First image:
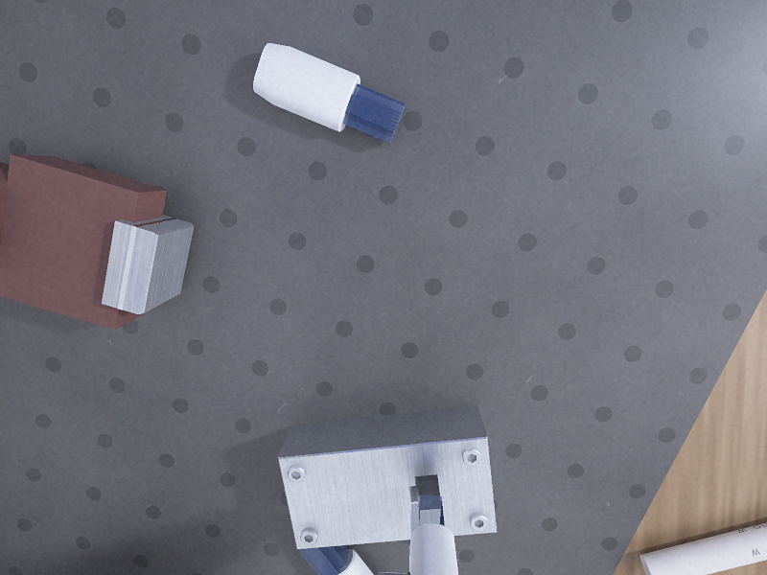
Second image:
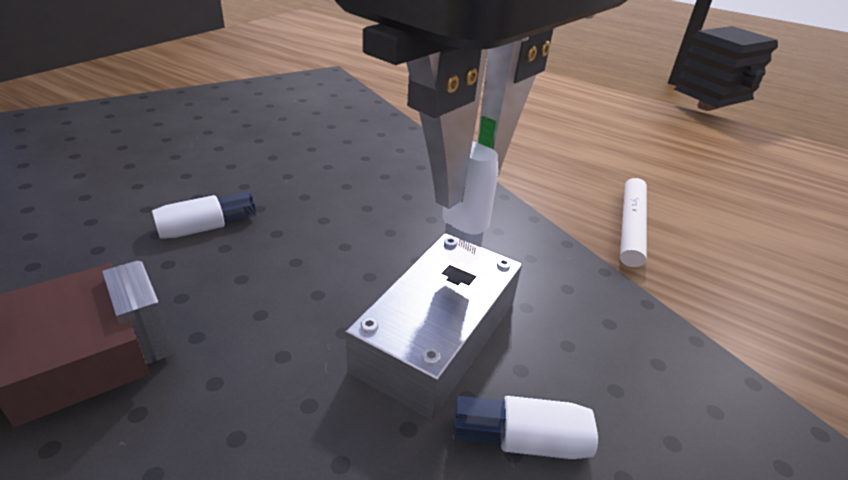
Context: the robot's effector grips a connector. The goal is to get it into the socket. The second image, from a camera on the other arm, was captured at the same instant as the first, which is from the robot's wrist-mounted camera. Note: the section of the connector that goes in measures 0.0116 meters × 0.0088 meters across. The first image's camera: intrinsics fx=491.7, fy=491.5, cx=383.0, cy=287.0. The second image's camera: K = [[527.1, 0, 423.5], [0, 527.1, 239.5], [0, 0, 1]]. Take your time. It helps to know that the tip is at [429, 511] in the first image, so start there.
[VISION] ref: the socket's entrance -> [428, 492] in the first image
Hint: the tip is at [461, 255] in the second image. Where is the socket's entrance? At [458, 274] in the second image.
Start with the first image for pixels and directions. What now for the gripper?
Turn the connector 10 deg counterclockwise, as seen from its rear end. Then push it straight in.
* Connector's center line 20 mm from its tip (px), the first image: [432, 563]
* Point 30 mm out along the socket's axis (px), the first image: [433, 566]
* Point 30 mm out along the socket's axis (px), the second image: [468, 207]
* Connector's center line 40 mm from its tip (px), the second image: [474, 157]
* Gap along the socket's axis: 0.0091 m
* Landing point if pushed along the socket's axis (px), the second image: [458, 274]
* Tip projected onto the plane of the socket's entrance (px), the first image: [428, 492]

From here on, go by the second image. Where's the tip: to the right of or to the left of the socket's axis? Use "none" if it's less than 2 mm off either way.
none
